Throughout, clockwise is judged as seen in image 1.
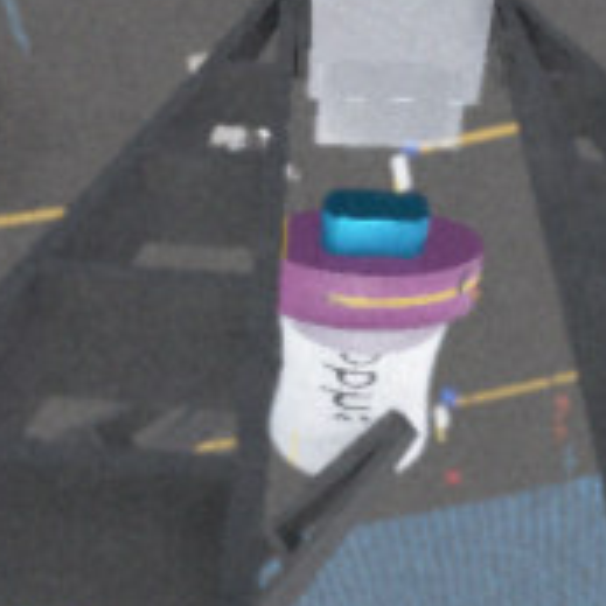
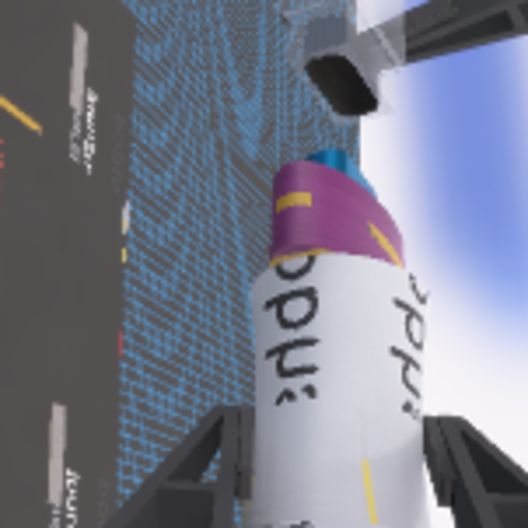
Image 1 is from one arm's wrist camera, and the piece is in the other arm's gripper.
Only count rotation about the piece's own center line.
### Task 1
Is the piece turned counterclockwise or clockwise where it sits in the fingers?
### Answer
Clockwise
